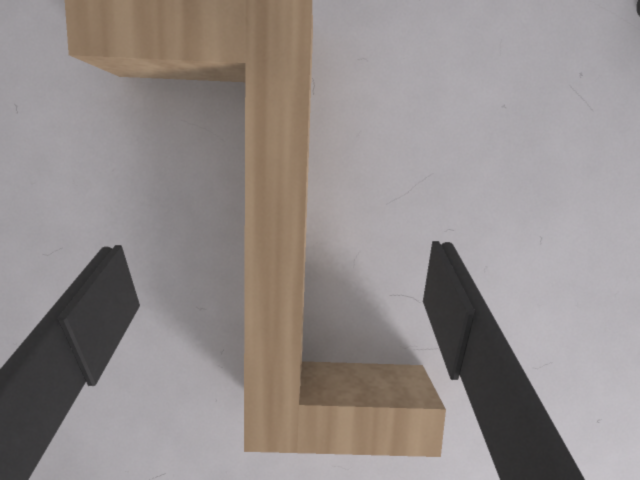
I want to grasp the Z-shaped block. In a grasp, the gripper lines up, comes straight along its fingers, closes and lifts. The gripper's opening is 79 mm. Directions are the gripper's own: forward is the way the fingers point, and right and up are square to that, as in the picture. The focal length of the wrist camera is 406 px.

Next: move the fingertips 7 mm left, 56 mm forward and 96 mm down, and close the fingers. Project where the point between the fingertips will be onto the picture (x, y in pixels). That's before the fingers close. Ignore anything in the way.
(285, 363)

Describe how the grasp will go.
A finger hits the Z-shaped block on the way in.

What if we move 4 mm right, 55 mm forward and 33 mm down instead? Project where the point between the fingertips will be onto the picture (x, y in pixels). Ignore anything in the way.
(303, 261)

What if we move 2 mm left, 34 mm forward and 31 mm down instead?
(285, 288)
